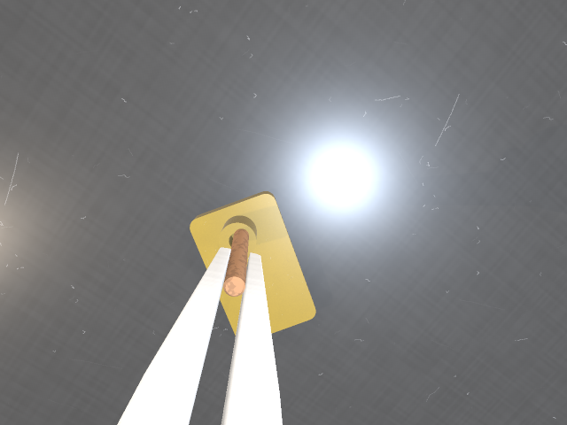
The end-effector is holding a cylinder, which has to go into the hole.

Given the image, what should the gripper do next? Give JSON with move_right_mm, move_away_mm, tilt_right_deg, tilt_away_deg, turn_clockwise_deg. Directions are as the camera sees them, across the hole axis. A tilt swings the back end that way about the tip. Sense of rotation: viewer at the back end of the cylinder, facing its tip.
{"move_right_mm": -1.2, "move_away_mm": 3.4, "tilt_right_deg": -2, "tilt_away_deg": -3, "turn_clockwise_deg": 0}
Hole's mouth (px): [237, 241]
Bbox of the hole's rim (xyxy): [228, 232, 246, 249]
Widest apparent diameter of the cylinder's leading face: 12 px
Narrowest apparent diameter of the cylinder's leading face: 11 px
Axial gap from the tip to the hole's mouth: 0.03 cm
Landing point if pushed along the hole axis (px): [241, 235]
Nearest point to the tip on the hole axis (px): [237, 241]
